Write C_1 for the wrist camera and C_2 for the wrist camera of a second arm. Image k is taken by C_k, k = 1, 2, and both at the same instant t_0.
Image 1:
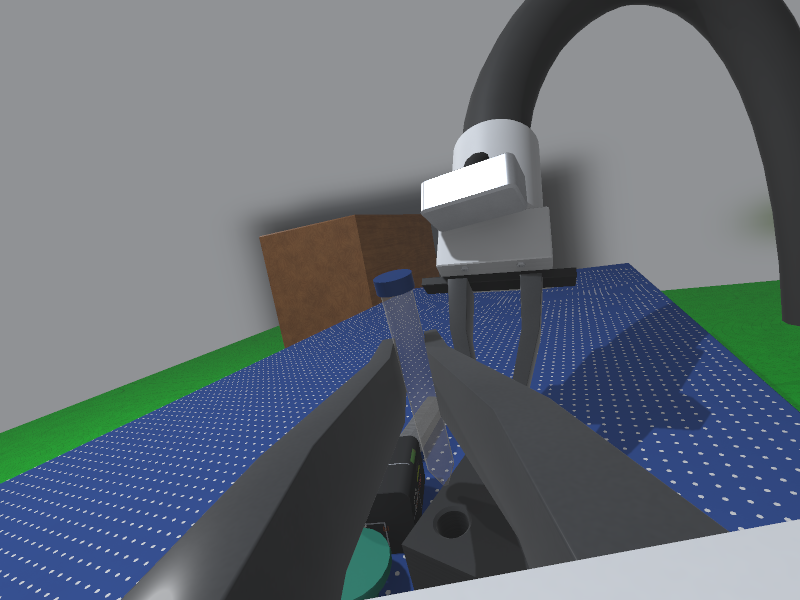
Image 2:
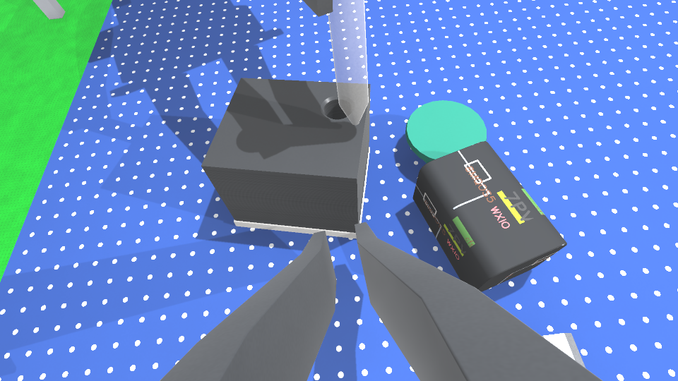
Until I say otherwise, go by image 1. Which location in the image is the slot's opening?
(452, 521)
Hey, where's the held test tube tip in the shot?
(445, 483)
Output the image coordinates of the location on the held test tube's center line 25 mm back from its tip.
(433, 435)
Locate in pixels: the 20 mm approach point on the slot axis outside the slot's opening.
(441, 476)
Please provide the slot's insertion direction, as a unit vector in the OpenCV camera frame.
[0.22, 0.95, 0.20]
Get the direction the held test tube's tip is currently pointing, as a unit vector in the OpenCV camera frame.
[0.23, 0.92, 0.31]
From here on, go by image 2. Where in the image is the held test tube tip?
(355, 122)
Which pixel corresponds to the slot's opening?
(337, 107)
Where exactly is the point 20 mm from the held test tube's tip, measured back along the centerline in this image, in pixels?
(351, 78)
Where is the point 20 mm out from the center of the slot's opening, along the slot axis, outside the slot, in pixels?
(334, 68)
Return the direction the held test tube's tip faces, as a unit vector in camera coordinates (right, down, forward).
[0.10, 0.64, 0.76]
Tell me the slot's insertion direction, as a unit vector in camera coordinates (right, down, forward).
[0.06, 0.56, 0.83]
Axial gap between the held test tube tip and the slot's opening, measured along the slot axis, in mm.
4.1 mm
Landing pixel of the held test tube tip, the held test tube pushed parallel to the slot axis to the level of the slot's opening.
(355, 130)
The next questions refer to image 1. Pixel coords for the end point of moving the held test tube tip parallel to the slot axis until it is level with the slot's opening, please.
(447, 491)
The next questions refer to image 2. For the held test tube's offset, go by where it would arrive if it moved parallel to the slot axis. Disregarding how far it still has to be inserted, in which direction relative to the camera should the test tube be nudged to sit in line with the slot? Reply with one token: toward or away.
away
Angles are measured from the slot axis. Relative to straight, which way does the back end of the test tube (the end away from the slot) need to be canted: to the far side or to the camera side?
Camera side
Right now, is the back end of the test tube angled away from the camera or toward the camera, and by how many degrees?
Away from the camera, 6 degrees
